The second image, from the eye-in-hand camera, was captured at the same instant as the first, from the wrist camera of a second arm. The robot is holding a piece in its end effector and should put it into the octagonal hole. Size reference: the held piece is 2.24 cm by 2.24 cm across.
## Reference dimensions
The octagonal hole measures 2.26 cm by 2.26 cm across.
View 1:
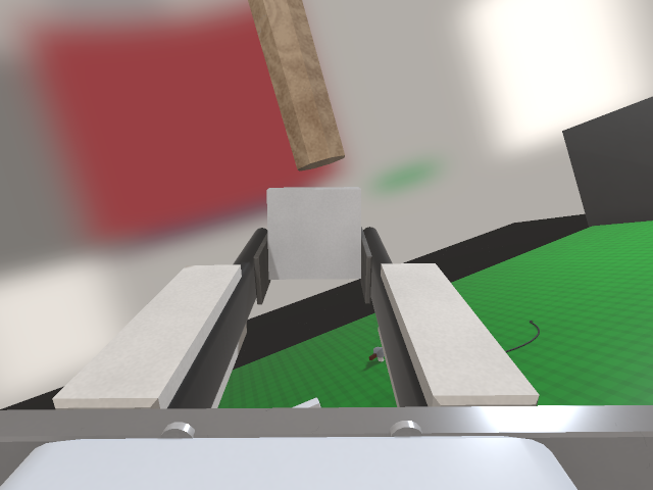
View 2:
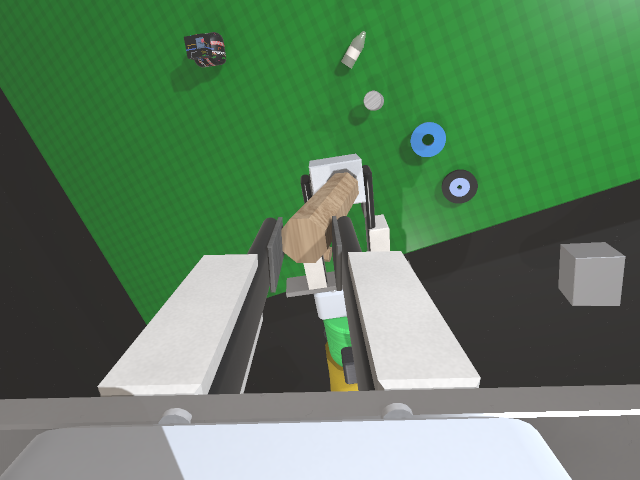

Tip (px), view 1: (321,163)
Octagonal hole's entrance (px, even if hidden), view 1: (321,189)
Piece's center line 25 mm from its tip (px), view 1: (306,109)
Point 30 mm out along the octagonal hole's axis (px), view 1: (321,123)
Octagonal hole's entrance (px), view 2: (341,185)
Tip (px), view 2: (343,188)
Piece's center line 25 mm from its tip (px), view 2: (335,197)
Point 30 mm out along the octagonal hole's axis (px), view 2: (345,193)
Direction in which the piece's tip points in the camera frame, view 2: [0.25, -0.38, 0.89]
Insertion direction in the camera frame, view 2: [-0.01, -0.33, 0.94]
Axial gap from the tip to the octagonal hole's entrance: 12.0 mm
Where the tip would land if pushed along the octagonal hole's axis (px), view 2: (341,185)
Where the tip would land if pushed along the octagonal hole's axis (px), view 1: (321,189)

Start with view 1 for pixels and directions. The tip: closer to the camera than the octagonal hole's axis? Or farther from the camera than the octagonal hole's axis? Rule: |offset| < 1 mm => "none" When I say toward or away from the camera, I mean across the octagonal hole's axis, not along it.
none

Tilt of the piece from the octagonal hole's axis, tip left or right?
Right

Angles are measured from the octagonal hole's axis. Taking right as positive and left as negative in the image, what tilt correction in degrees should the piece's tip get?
-16°

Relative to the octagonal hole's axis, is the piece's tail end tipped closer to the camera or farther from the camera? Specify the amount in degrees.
1° closer

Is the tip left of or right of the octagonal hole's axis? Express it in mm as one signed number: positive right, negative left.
0.0

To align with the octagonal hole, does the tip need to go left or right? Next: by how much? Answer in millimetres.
0.0 mm

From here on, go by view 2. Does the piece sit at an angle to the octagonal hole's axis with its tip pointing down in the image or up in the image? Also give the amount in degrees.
3° up

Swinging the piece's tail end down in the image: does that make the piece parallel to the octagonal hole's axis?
No
